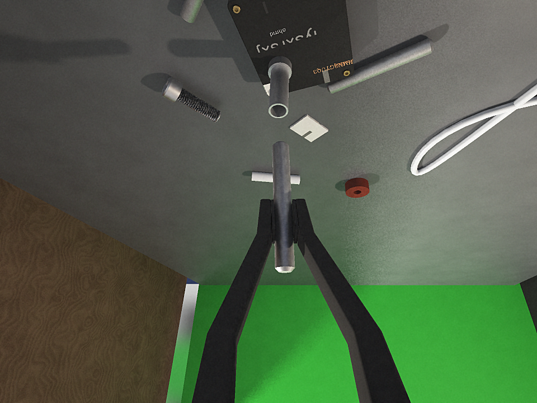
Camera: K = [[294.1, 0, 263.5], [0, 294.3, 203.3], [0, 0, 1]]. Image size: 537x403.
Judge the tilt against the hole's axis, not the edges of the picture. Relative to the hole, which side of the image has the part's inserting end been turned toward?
Left

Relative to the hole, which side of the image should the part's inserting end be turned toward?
Right

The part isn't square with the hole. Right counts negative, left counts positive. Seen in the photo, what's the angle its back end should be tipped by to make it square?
3°

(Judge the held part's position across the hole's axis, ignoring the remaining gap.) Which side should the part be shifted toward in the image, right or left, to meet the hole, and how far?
Left, 2.1 mm

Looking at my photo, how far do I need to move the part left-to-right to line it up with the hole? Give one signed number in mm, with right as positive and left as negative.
-2.1 mm

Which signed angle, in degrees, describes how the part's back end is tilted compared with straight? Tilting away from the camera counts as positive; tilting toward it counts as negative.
+6°

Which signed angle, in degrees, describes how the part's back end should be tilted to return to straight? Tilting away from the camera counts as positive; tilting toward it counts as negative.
-6°

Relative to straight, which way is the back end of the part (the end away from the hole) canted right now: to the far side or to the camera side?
Far side
